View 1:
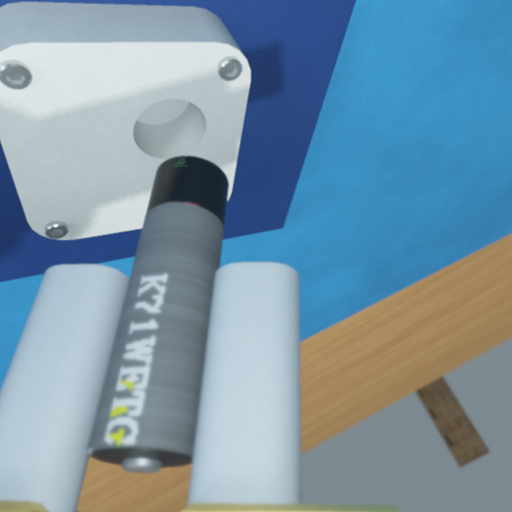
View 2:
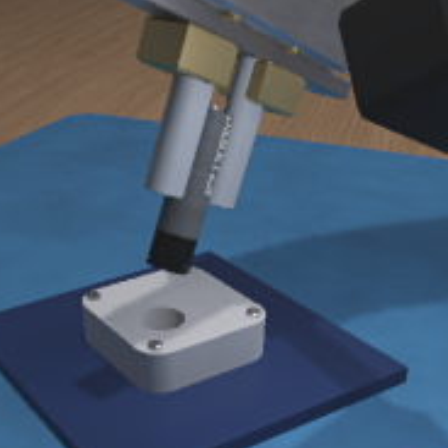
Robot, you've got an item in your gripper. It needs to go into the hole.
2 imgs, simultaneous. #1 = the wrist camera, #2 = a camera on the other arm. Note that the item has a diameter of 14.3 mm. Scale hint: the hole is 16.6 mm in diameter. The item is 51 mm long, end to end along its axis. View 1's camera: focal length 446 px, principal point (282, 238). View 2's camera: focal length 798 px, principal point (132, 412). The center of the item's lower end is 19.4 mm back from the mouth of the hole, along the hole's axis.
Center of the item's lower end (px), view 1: (192, 180)
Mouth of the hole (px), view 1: (170, 130)
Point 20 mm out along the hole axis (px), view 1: (196, 192)
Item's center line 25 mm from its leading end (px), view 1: (172, 292)
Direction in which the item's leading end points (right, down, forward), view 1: [0.01, -0.81, 0.58]
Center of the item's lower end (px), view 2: (166, 268)
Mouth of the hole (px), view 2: (161, 318)
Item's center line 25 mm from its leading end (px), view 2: (188, 191)
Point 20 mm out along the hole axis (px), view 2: (160, 264)
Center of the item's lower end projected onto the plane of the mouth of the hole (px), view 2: (167, 321)
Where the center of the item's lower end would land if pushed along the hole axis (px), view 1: (168, 120)
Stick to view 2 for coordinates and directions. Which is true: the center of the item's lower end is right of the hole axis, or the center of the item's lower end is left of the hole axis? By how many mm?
2.1 mm right
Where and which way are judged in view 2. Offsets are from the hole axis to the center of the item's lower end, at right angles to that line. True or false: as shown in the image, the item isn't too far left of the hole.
True
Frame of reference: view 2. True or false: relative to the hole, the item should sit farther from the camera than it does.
True
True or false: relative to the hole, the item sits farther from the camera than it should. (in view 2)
False
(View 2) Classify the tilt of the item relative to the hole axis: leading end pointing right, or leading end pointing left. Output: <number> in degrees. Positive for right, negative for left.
-17
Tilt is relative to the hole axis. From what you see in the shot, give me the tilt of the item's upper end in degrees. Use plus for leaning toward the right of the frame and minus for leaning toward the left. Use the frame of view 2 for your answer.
17°
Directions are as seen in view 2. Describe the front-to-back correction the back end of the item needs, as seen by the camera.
Leaning toward the camera
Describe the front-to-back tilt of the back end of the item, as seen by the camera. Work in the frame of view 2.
Leaning away from the camera
